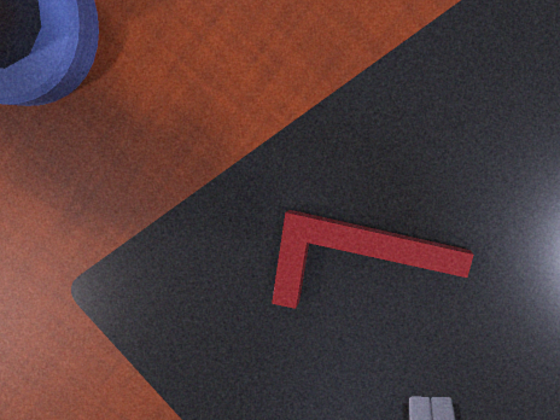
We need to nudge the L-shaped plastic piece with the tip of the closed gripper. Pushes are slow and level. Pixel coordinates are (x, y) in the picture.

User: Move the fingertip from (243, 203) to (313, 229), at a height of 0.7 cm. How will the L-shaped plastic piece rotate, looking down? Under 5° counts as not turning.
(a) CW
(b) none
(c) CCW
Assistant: b
